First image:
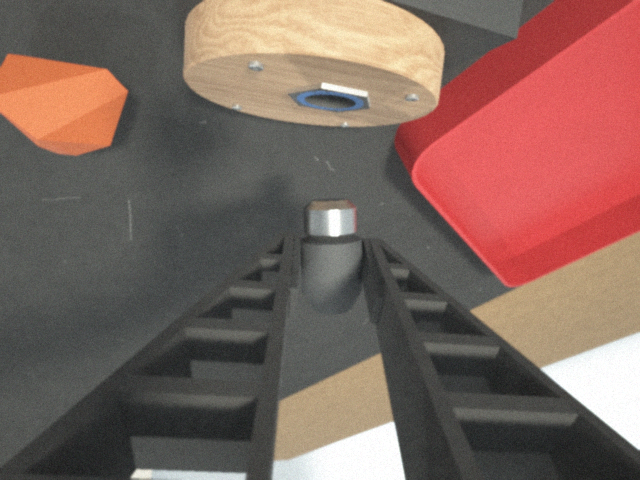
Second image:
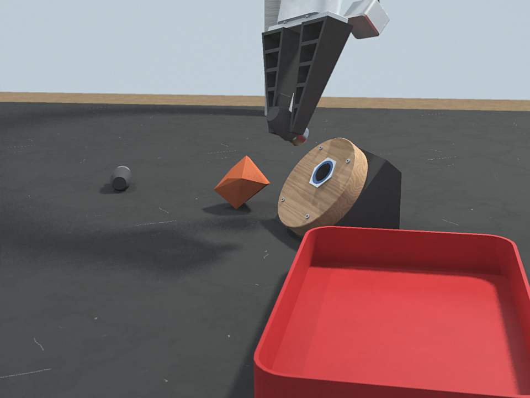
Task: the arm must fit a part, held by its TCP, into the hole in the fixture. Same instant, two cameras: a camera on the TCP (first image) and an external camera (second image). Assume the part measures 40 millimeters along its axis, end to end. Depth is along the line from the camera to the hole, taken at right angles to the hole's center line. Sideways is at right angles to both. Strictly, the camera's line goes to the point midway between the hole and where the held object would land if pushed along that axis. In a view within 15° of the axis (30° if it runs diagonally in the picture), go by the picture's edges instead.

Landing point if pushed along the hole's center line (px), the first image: [339, 93]
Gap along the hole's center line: 36 mm
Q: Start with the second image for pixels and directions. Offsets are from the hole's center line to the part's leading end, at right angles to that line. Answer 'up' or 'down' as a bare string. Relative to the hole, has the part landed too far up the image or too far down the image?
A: up
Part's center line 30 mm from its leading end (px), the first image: [331, 281]
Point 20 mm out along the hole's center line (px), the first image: [325, 156]
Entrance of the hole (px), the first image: [330, 101]
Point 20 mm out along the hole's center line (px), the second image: [307, 159]
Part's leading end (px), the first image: [329, 199]
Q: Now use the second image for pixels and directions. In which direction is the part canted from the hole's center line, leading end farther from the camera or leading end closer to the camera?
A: Farther
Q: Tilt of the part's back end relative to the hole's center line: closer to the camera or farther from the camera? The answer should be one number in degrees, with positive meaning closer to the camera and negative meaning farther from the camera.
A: 7
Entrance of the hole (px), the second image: [322, 172]
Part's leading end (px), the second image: [302, 138]
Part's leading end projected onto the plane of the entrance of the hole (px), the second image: [329, 161]
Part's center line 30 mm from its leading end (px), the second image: [280, 119]
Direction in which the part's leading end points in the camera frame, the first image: [-0.03, -0.98, -0.18]
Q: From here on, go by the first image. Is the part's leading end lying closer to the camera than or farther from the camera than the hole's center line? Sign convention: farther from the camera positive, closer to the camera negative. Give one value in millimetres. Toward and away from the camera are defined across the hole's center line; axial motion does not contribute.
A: -12
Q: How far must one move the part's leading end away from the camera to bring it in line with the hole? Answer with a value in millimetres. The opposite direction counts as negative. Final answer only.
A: 12
